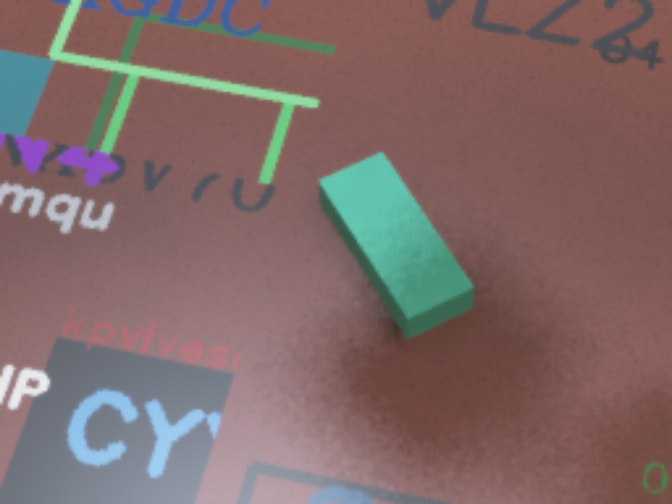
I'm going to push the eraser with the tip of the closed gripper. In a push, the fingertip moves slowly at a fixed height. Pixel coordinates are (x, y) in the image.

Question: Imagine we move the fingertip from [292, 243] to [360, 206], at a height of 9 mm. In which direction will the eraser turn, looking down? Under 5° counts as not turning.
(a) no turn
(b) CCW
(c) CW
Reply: c
